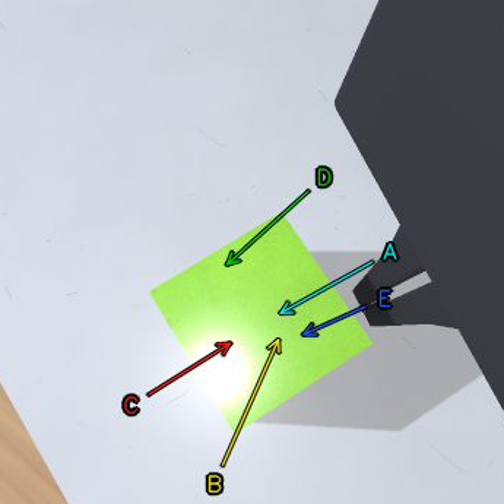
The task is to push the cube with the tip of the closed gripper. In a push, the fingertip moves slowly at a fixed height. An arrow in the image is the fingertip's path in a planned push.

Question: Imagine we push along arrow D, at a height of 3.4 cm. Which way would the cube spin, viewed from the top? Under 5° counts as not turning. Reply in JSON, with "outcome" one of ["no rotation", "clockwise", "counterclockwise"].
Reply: {"outcome": "counterclockwise"}
